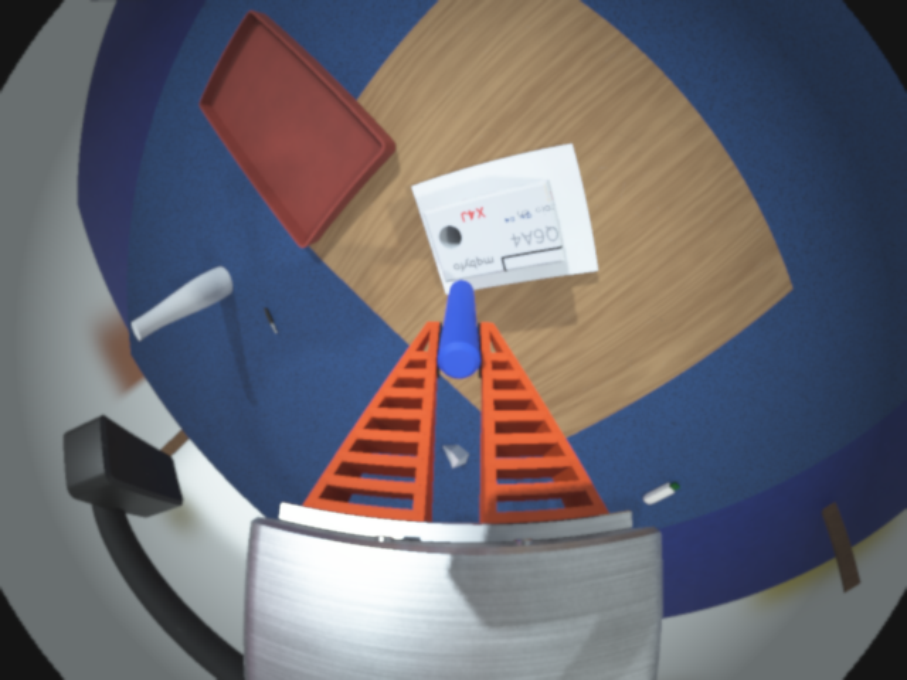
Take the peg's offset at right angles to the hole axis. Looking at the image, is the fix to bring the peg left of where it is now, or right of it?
The fix is to bring it left.
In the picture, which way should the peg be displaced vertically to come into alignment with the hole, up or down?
Up
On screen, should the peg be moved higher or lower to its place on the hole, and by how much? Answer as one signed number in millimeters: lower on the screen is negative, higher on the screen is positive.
+27 mm
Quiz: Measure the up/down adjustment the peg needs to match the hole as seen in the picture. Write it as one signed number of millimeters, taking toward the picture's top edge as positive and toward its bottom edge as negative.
+27 mm
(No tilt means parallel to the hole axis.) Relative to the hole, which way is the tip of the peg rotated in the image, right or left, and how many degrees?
Left, 16 degrees
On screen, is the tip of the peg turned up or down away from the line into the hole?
down
